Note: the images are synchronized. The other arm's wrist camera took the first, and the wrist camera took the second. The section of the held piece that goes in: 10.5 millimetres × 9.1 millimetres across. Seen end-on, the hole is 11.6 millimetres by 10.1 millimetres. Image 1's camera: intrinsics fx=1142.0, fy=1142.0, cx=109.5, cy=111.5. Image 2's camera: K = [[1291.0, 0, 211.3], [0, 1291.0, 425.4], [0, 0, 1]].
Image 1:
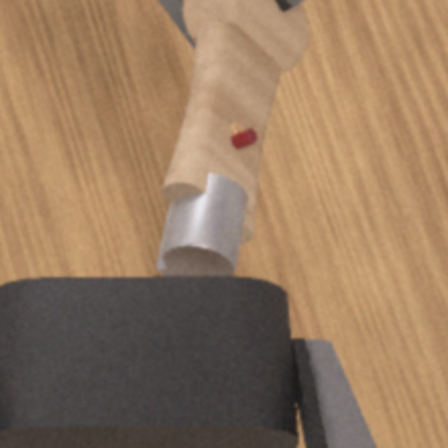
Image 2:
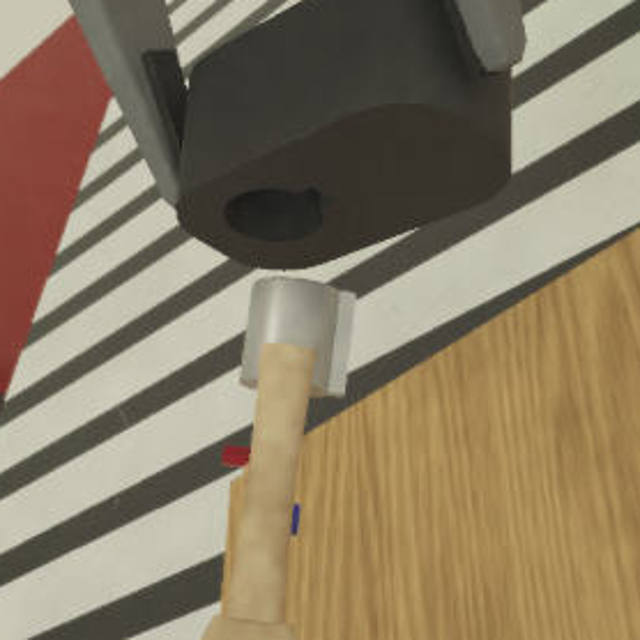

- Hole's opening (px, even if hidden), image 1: [201, 303]
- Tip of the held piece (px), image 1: [198, 265]
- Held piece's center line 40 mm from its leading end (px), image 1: [246, 19]
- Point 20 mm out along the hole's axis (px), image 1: [195, 147]
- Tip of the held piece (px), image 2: [296, 288]
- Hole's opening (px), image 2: [273, 216]
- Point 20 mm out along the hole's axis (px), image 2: [259, 398]
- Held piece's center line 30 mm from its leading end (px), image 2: [258, 585]
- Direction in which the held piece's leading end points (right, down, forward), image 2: [0.13, -0.98, 0.13]
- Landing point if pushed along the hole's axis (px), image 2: [300, 233]
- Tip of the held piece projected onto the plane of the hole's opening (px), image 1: [200, 316]

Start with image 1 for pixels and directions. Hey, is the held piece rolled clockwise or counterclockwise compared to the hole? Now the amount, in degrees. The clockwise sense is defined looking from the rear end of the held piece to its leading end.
Clockwise, 44°

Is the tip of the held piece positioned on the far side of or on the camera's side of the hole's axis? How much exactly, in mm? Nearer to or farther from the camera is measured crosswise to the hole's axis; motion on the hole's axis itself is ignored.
Far side, 4 mm

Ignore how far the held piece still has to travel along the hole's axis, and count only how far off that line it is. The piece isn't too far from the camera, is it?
Yes, it is.

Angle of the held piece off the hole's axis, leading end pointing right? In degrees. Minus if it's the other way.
-12

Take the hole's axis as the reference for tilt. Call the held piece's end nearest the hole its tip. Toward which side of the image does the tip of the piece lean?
Left

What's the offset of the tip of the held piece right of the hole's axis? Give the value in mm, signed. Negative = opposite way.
0

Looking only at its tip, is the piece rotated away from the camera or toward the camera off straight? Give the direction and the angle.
Toward the camera, 9°

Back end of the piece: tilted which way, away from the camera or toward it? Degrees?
Away from the camera, 9°
